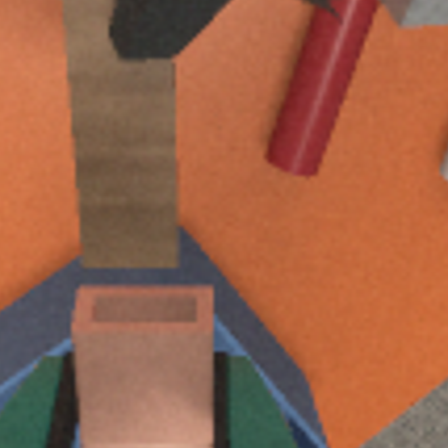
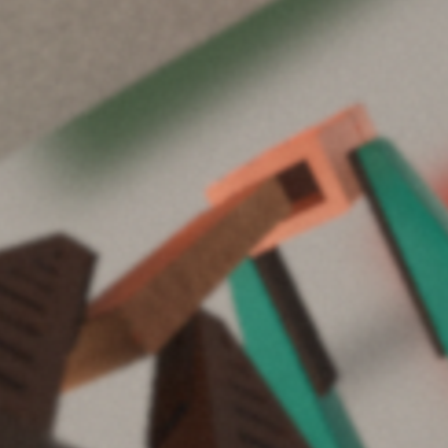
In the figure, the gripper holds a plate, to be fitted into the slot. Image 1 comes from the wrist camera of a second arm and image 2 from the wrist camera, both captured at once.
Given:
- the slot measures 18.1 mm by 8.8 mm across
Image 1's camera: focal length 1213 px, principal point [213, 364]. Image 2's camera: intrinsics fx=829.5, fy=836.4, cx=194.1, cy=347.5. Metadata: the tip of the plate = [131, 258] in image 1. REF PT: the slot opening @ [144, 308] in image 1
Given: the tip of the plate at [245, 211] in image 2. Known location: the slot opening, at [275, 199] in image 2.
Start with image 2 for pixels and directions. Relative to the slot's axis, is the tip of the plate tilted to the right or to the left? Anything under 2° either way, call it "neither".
neither
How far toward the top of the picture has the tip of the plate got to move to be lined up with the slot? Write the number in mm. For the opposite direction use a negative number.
-0.1
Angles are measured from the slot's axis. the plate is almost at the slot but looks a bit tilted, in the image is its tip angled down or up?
its tip is angled up.
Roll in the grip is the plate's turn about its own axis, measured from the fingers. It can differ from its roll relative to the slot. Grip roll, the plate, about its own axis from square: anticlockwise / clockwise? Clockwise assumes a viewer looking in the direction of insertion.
clockwise
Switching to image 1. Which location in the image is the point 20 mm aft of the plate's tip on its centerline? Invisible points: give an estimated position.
[126, 152]
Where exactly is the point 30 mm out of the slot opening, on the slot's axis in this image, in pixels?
[138, 150]
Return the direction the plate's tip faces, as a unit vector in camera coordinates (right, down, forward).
[0.00, 0.80, 0.60]
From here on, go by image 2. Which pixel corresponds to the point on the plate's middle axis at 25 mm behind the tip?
[190, 261]
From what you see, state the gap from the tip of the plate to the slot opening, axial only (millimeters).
9.4
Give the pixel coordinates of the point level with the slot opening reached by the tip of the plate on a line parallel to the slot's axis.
[263, 198]
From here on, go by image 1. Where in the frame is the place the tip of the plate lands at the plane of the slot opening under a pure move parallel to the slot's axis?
[133, 305]
